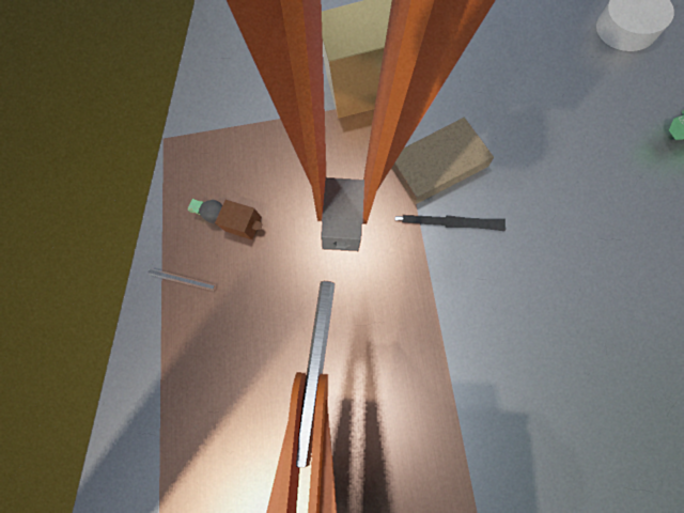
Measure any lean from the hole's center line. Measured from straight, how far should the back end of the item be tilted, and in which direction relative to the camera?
4°, toward the camera

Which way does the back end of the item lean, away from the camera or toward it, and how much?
Away from the camera, 4 degrees.

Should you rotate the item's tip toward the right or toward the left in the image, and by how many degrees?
Toward the left, 4°

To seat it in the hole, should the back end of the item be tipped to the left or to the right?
right

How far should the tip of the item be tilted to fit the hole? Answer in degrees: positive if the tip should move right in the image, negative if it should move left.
-4°

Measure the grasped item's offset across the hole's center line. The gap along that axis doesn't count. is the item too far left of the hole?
yes
